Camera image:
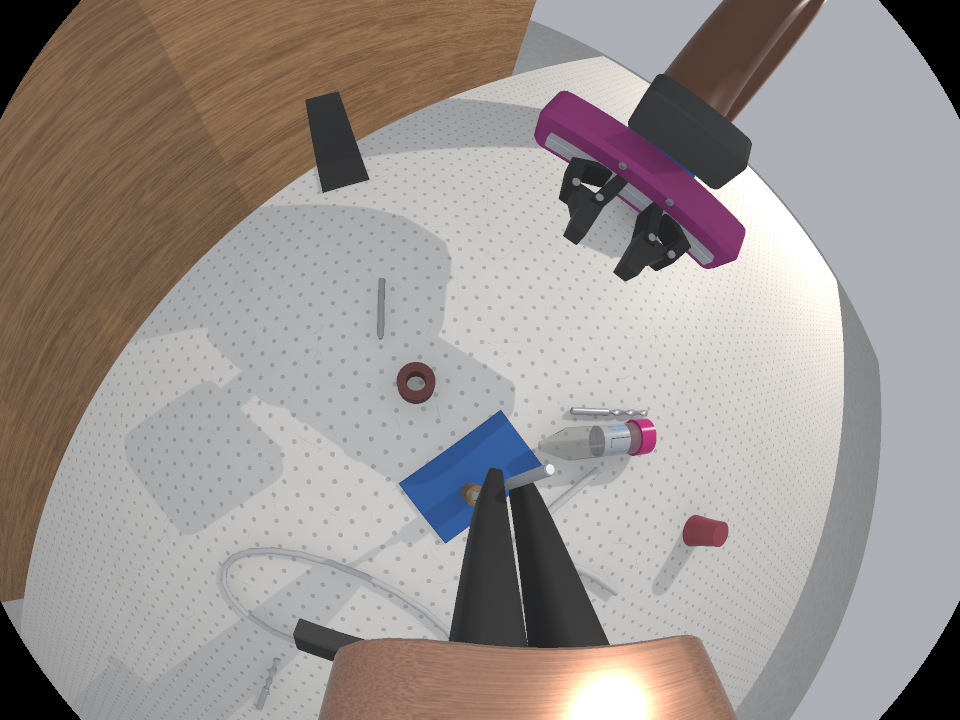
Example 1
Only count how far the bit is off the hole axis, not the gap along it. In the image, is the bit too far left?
Yes
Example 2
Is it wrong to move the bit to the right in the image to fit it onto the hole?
No
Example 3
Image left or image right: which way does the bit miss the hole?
Image left
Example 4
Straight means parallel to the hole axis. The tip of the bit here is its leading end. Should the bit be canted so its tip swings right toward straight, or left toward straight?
Right
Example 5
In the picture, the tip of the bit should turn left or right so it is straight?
right
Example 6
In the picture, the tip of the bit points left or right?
left
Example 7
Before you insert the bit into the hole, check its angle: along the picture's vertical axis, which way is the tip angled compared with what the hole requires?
Down
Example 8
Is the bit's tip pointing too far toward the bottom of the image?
Yes
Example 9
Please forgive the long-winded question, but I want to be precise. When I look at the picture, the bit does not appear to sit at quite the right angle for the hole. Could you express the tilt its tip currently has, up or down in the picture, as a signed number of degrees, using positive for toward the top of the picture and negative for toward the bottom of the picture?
-13°
